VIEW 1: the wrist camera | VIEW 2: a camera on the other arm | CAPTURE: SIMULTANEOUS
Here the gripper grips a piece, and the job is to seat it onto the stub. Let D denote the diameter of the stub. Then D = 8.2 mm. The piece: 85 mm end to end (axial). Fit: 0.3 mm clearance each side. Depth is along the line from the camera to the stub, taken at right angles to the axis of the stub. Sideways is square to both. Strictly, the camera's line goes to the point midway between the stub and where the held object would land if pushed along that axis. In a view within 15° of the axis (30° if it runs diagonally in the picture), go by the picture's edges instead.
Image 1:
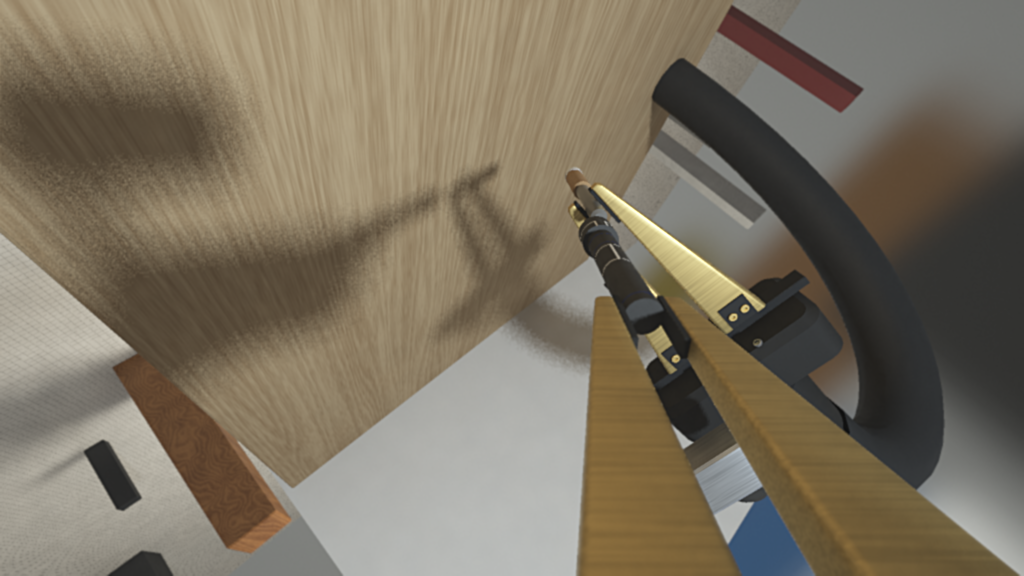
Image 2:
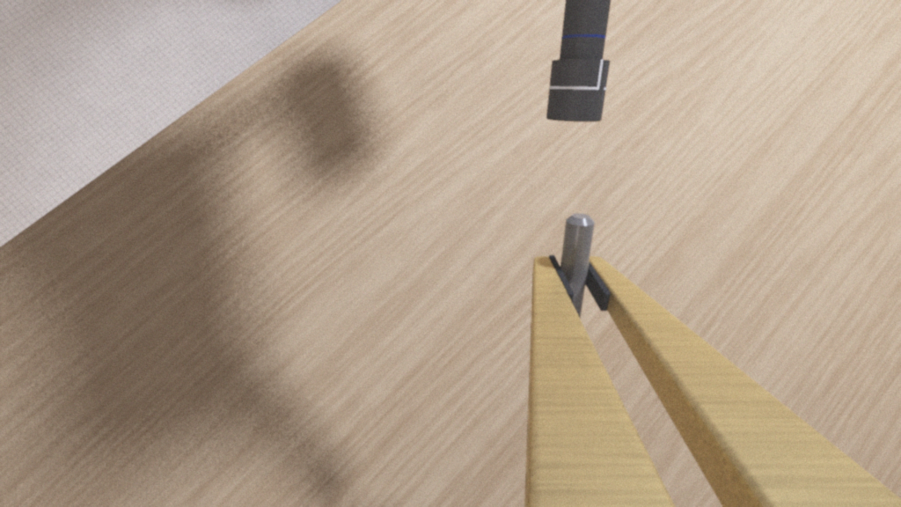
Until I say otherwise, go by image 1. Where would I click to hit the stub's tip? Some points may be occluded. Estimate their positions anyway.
(599, 218)
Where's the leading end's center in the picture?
(595, 232)
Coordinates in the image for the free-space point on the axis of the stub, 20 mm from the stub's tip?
(607, 230)
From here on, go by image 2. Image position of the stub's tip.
(580, 215)
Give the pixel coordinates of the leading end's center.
(573, 119)
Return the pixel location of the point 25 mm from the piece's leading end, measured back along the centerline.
(585, 17)
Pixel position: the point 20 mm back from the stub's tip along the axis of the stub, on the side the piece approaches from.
(590, 146)
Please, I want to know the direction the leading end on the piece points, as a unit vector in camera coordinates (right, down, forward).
[-0.02, 0.93, 0.37]
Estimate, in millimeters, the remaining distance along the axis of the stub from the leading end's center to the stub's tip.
26.3 mm
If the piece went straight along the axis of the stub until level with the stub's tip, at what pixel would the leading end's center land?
(562, 210)
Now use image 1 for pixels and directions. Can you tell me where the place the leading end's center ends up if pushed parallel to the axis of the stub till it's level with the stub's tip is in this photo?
(586, 215)
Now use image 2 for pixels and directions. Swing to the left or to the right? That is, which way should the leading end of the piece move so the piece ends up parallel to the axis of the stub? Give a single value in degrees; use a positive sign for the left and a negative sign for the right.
0
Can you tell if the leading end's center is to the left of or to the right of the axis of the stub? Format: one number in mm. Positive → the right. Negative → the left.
-5.4
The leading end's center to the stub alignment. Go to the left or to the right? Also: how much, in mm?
right, 5.4 mm
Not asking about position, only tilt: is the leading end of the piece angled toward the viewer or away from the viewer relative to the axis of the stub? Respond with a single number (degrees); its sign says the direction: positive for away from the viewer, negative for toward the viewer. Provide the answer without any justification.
-2
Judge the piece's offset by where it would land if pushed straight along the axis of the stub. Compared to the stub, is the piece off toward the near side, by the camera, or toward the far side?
Toward the far side, 4.0 mm.
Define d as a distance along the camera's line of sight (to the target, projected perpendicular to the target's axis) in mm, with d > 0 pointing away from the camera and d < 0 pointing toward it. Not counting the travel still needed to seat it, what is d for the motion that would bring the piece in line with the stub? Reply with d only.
-4.0
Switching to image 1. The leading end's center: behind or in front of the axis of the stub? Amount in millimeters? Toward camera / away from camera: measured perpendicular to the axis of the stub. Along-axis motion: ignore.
in front, 4.5 mm
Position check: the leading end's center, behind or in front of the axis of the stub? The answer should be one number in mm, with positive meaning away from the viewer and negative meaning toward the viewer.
-4.5
